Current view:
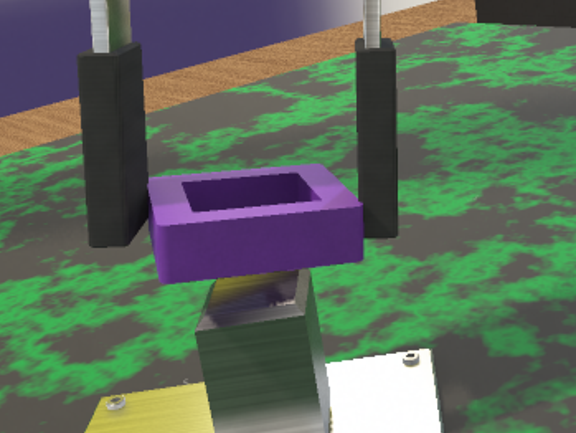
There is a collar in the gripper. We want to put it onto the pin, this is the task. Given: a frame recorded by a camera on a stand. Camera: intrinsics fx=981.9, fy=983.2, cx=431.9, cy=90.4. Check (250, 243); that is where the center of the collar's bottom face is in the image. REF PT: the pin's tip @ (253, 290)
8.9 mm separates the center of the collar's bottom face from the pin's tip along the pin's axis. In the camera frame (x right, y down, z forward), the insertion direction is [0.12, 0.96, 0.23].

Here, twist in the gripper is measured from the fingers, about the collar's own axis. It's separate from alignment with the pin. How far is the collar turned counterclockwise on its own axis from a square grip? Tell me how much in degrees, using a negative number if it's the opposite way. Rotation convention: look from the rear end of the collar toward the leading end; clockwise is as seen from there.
+14
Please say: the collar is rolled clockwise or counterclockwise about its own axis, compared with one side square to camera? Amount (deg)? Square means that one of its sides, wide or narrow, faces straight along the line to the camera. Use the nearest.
Counterclockwise, 8 deg
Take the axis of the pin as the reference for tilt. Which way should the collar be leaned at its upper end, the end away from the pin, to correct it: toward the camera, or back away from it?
Toward the camera
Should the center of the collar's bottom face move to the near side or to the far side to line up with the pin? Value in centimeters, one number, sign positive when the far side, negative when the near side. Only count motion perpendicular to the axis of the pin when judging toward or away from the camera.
-0.5
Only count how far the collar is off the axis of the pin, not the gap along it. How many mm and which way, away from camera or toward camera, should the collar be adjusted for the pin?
5 mm toward the camera.
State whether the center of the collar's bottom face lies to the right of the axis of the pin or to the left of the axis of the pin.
Right
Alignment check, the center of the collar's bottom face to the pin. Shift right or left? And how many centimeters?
Left, 0.1 cm
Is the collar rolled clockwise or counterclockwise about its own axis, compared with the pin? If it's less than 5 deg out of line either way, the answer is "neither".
Counterclockwise
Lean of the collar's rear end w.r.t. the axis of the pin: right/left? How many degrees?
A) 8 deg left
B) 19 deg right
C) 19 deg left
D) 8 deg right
D
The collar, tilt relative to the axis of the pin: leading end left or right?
Left
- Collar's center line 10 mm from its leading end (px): (249, 199)
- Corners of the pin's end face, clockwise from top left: (216, 279), (299, 267), (294, 303), (203, 316)
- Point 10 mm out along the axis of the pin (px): (246, 247)
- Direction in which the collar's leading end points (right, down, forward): [0.01, 0.99, 0.15]
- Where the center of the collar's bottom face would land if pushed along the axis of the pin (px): (257, 281)
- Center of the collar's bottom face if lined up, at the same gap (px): (246, 252)
